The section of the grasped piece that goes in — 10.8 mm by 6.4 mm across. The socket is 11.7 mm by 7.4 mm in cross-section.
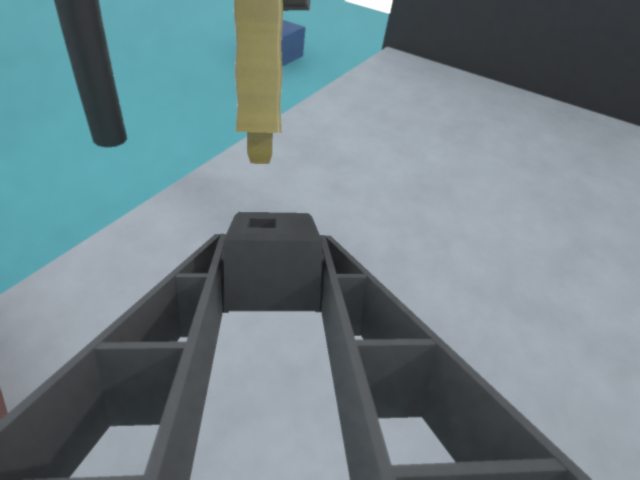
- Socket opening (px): (262, 222)
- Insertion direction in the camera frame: [-0.04, 0.97, 0.25]
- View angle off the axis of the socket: 77°
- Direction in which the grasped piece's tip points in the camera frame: [-0.03, 0.97, 0.25]
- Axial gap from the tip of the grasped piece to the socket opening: 16.2 mm
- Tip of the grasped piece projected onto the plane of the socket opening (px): (260, 221)
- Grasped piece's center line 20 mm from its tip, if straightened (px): (260, 84)
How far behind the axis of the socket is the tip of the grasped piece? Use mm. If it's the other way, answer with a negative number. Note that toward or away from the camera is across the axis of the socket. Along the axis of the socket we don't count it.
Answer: 2.0
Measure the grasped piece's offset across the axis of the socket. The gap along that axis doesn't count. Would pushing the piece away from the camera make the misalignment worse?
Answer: Yes
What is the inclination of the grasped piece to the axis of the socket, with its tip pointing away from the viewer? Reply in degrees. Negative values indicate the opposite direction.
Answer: 0
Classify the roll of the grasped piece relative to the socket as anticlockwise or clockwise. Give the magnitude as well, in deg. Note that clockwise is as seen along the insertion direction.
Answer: 0°
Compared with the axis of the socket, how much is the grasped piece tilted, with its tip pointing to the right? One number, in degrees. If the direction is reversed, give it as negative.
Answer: 0
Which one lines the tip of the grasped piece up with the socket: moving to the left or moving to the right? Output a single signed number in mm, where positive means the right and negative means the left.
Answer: 0.6
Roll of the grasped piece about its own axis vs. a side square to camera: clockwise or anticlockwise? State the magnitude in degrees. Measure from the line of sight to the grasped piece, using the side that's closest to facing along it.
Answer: 2° clockwise
